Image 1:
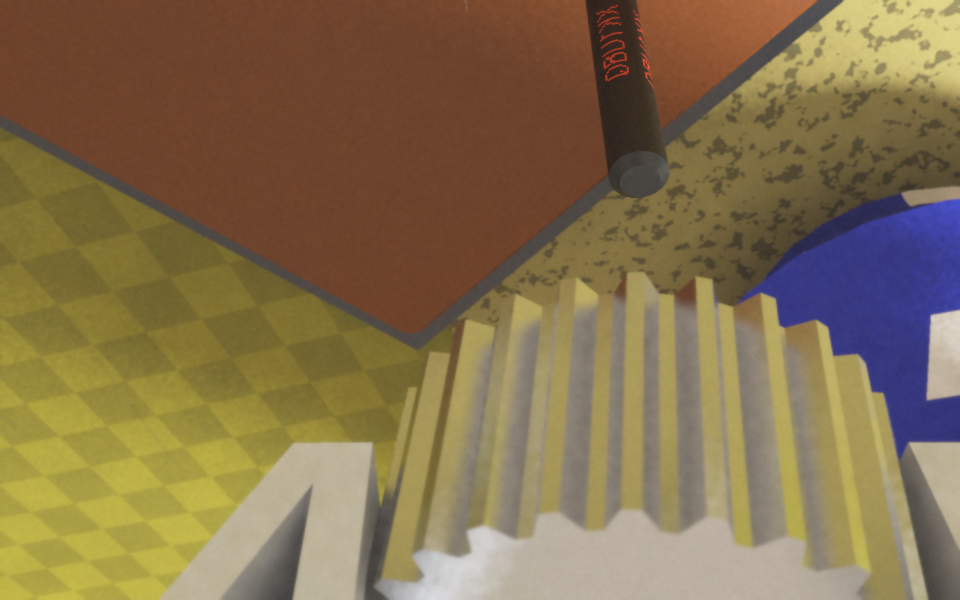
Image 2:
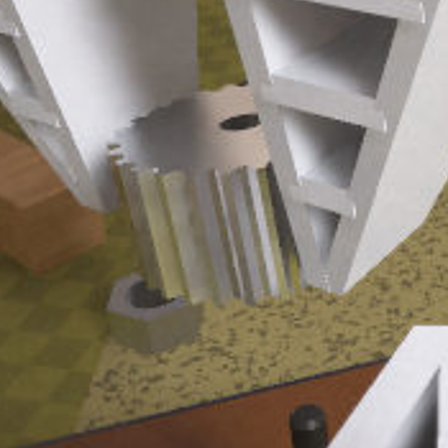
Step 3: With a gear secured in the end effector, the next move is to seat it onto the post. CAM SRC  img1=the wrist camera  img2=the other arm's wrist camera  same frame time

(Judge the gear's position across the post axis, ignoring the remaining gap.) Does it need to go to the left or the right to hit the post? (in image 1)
right
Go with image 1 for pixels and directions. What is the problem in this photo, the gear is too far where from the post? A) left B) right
A
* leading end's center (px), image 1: [638, 452]
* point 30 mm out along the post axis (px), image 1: [687, 475]
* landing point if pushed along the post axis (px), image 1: [604, 182]
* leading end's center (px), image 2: [265, 241]
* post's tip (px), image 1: [640, 181]
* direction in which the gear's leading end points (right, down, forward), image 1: [0.12, -0.68, 0.73]
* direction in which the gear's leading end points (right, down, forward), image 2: [0.10, 0.91, 0.41]
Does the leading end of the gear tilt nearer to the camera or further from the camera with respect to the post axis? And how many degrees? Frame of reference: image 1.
4.6 degrees further
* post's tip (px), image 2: [306, 412]
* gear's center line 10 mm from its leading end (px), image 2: [252, 170]
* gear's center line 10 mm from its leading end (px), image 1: [637, 582]
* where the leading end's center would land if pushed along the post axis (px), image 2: [289, 405]
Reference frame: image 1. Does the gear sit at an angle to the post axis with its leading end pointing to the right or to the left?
right
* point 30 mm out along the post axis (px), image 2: [283, 235]
